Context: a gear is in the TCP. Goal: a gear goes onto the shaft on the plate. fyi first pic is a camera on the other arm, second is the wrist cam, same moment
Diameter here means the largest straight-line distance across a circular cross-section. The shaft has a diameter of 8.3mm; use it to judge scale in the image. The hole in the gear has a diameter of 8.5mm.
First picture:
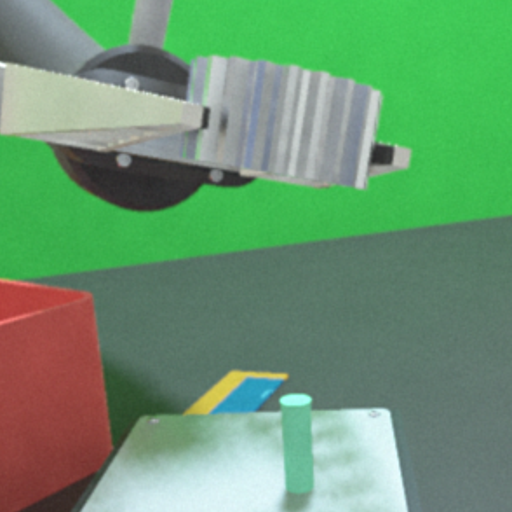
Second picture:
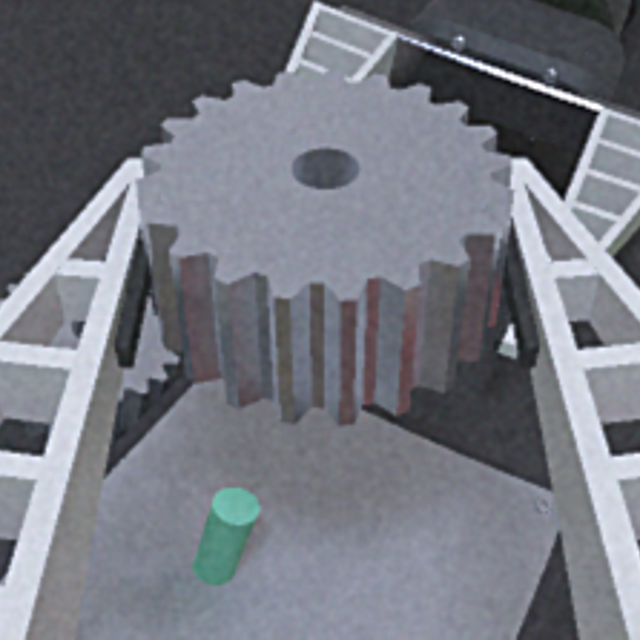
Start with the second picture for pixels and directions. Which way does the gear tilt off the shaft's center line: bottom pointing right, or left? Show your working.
Bottom at (325, 294)
20 mm back along its center line: (325, 184)
If it were straight, that would be at (360, 187)
The difference has a component of 34.5 px left
At about 8.0 px/mm, that's 34.5 / 8.0 = 4.3 mm
Its top leans asin(4.3 / 20) = 12° that way, so its bottom points right
Final answer: Right
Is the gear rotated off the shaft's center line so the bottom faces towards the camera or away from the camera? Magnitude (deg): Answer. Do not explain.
3° away
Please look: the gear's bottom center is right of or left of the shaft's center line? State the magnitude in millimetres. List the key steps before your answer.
Bottom at (325, 294), shaft at (235, 505)
Gap along the axis ≈ 60.4 mm
Pushed straight on, it lands at (248, 512)
Its miss has a component of 14.3 px right
Scale that way ≈ 5.76 px/mm
Offset = 14.3 / 5.76 = 2.5 mm
Final answer: 2.5 mm right
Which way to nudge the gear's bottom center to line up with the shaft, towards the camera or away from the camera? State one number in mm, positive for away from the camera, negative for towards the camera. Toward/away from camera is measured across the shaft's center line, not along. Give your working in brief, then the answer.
The second picture: bottom at (325, 294), shaft at (235, 505)
The first picture: bottom at (274, 173), shaft at (295, 400)
Let g be the gap along the axis, d the offset away from the second picture's camera, and s the offset to the right in the second picture
s ≈ 2.5 mm
In the second picture it looks 32.0 mm out along the axis: 0.54 g + 0.84 d - 0.01 s = 32.0
In the first picture it looks 56.4 mm out along the axis: 0.93 g - 0.35 d - 0.07 s = 56.4
Solving: g = 60.5 mm, d = -0.8 mm
Final answer: 0.8
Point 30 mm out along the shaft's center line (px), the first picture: (290, 292)
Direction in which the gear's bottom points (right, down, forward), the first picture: [-0.17, 0.96, 0.20]
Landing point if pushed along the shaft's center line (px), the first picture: (286, 400)
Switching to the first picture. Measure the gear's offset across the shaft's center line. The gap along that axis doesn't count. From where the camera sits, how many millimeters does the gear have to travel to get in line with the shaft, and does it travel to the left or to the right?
2.5 mm, to the right
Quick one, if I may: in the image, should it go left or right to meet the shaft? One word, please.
right
